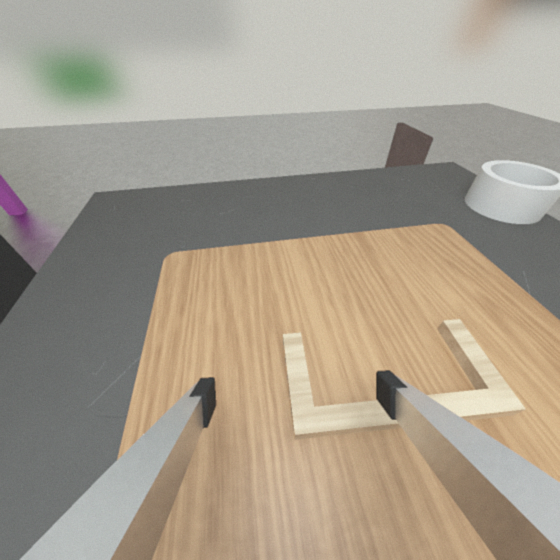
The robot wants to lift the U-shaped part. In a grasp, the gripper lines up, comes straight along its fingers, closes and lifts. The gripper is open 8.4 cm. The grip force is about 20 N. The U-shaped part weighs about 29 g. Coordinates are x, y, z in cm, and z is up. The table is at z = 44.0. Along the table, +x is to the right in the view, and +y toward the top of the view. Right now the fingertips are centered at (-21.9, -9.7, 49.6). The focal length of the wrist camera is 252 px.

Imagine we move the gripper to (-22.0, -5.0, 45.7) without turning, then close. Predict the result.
It's held firmly, and lifts cleanly.
